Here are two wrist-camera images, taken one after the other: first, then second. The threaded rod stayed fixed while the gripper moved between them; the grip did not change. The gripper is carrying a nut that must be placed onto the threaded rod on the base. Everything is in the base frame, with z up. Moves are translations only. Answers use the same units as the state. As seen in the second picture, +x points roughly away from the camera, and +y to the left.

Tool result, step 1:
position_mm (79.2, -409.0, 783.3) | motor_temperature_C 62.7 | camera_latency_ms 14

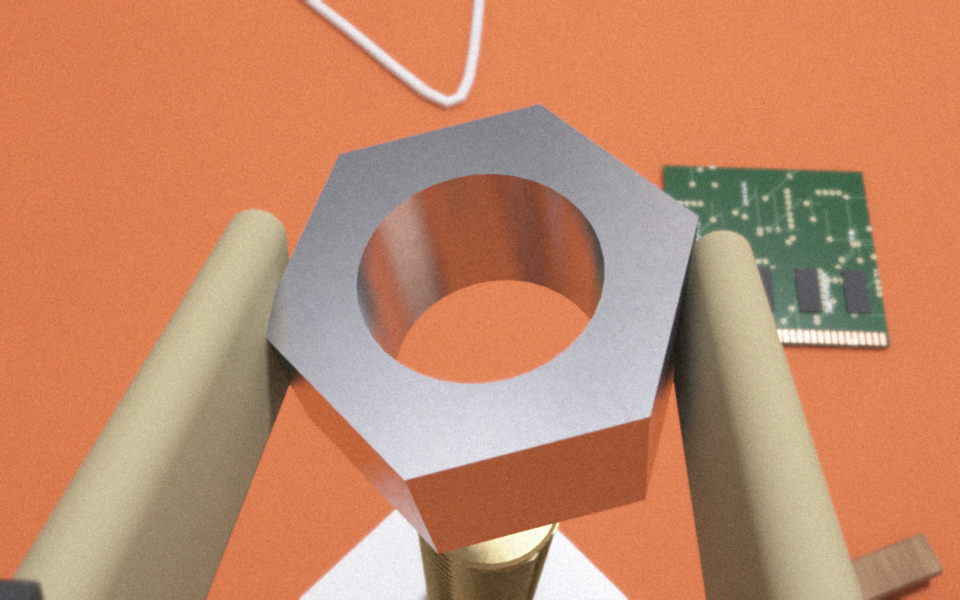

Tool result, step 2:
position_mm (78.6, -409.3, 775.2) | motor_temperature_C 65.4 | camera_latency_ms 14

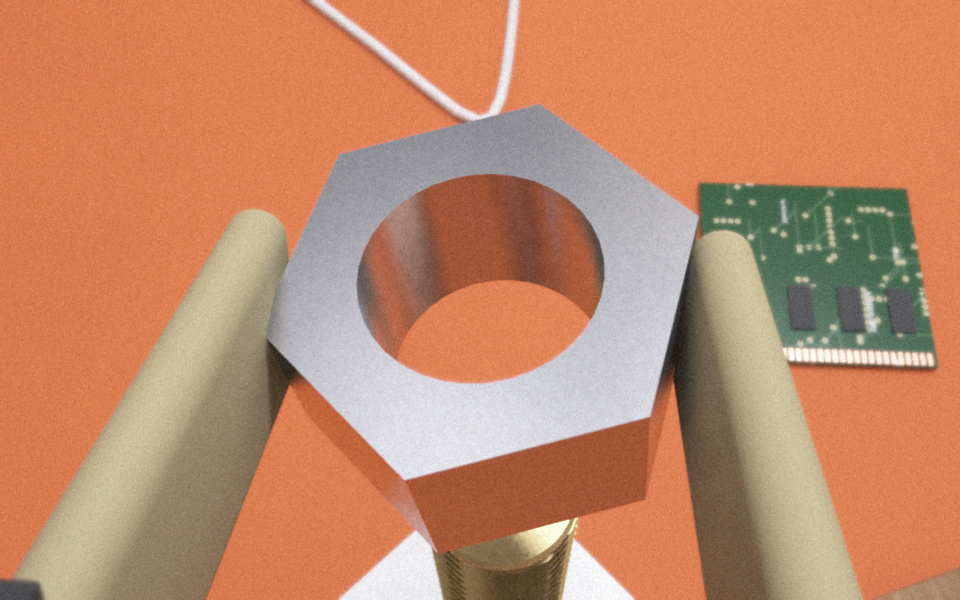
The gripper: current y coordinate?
-409.3

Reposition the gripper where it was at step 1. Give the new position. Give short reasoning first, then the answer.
Now at (78.6, -409.3, 775.2)
Move by (0.6, 0.3, 8.1)
x: 78.6 + 0.6 = 79.2
y: -409.3 + 0.3 = -409.0
z: 775.2 + 8.1 = 783.3
Final answer: (79.2, -409.0, 783.3)

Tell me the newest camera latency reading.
14 ms

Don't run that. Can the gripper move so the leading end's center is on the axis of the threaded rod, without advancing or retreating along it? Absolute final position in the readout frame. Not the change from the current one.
(78.5, -409.3, 775.2)

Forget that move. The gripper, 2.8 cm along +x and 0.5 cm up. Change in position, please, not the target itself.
(28.0, 0.0, 5.0)
